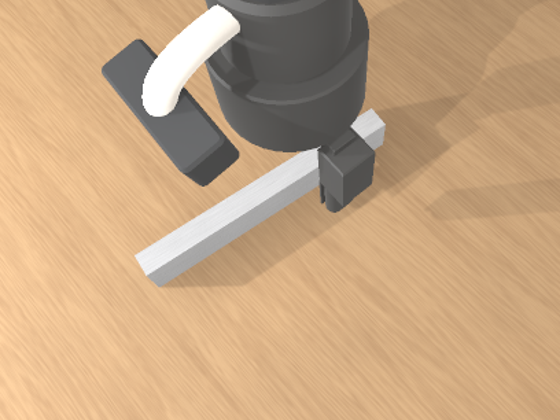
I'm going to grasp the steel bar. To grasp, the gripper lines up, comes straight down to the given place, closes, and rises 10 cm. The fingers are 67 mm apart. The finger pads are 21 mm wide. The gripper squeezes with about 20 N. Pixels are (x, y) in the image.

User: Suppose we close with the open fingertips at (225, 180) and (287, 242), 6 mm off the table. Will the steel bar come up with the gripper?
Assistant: Yes.
